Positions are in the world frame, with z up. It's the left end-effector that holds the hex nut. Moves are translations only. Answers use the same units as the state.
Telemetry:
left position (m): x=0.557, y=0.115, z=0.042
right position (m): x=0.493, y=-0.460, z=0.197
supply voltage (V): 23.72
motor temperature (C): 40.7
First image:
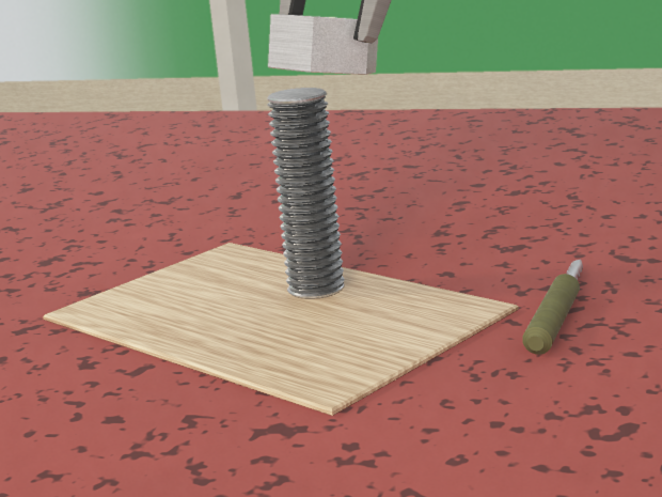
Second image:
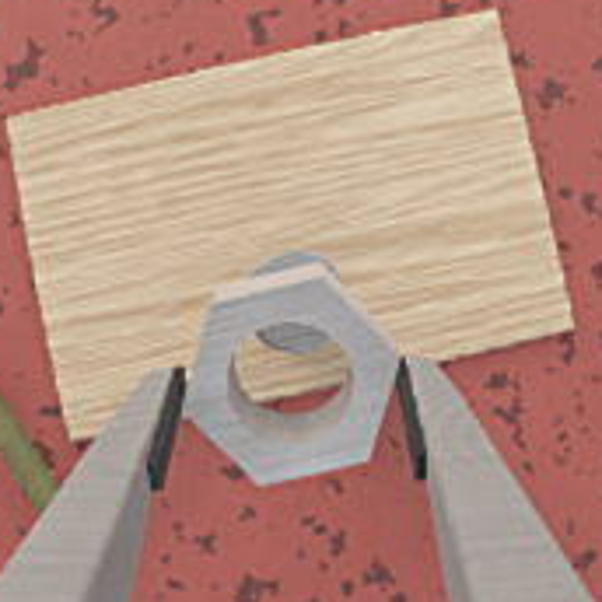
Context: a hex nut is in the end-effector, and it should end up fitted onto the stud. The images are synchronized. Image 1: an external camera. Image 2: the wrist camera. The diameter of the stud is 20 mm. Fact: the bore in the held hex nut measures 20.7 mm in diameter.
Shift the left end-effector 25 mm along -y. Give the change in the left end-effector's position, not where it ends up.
x=0.000, y=-0.025, z=0.000
